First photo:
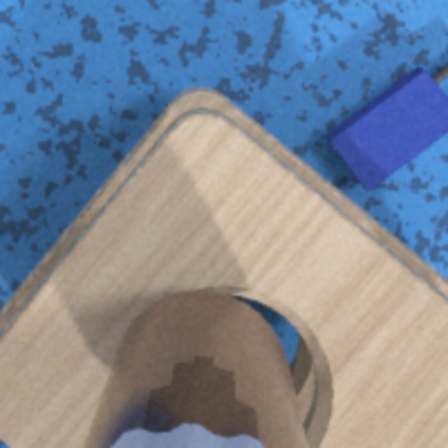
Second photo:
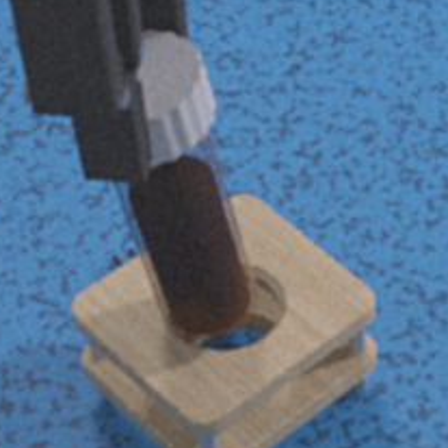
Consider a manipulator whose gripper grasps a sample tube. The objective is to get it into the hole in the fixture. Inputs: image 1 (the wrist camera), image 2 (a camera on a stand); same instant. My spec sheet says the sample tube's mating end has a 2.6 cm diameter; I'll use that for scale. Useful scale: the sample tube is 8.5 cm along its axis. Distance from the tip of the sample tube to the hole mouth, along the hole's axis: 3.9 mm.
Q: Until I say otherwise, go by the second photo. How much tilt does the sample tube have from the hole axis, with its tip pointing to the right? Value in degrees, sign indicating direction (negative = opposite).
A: 8
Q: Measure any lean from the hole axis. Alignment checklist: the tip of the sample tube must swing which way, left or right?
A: left
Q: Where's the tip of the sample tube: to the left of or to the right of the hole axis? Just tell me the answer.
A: Left
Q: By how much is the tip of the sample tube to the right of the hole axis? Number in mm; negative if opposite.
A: -4.3
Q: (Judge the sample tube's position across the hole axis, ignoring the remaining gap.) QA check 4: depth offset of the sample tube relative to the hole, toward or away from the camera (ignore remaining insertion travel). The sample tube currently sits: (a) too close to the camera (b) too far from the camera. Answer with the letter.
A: a
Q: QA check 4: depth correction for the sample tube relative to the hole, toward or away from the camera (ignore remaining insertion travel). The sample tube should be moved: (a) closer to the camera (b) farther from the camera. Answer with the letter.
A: b
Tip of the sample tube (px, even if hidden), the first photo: [201, 380]
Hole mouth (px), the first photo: [226, 392]
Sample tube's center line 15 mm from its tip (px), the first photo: [199, 413]
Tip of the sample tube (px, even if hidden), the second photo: [211, 306]
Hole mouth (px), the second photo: [227, 306]
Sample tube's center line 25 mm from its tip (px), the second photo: [190, 244]
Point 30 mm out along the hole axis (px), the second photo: [219, 229]
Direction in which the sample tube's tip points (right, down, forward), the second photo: [0.07, 0.72, 0.69]
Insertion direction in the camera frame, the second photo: [-0.06, 0.74, 0.67]
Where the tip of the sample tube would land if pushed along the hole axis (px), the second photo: [212, 315]
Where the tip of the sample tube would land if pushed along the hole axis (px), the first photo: [200, 369]
